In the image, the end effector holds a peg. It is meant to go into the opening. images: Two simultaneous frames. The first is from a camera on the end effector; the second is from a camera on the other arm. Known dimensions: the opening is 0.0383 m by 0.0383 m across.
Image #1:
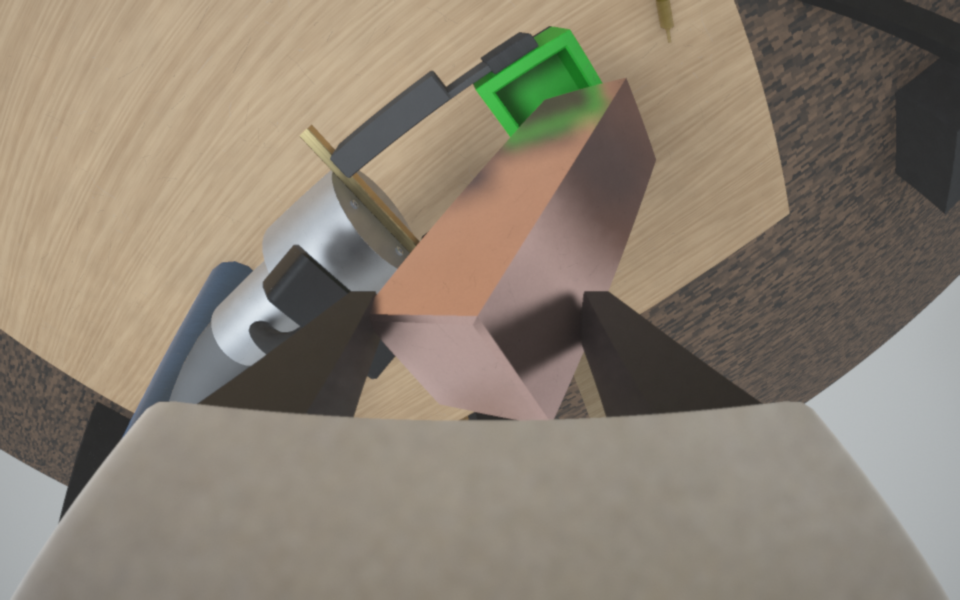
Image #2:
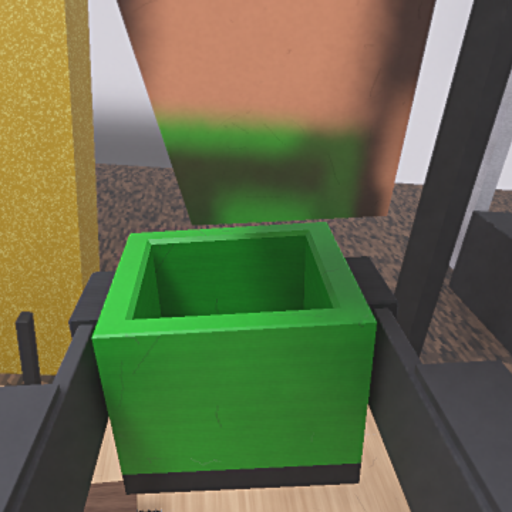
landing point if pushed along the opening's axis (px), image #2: (286, 246)
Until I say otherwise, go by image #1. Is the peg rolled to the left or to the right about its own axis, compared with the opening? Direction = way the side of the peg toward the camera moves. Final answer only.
right
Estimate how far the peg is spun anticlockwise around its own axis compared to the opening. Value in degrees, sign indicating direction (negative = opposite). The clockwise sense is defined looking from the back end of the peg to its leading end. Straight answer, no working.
-7
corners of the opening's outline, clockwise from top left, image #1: (495, 93), (566, 47), (606, 115), (540, 157)
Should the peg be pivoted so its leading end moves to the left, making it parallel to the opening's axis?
yes
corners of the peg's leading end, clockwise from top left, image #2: (208, 92), (368, 78), (379, 214), (199, 223)
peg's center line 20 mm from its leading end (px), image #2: (282, 69)
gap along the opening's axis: 22.0 mm
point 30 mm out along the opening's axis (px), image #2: (221, 122)
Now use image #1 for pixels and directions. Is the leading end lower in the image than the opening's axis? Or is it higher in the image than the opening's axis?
lower
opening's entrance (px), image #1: (553, 103)
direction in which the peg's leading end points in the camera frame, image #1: [0.45, -0.71, 0.54]
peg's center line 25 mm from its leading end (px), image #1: (585, 154)
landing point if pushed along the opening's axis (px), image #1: (586, 115)
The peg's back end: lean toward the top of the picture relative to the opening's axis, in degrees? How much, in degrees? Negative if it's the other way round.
-14
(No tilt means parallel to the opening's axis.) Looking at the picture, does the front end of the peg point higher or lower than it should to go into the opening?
higher
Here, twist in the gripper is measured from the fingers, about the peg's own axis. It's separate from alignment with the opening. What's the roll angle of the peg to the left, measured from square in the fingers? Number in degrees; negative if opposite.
32
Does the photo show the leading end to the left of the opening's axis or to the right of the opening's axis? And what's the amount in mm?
16.4 mm right
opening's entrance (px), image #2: (229, 268)
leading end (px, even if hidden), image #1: (601, 127)
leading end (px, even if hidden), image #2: (286, 148)
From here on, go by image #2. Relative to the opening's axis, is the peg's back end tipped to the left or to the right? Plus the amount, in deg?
4° left
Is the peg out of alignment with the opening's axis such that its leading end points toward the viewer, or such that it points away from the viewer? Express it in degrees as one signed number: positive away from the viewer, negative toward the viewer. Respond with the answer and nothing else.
35
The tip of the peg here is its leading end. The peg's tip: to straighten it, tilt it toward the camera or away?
Toward, by 35°.
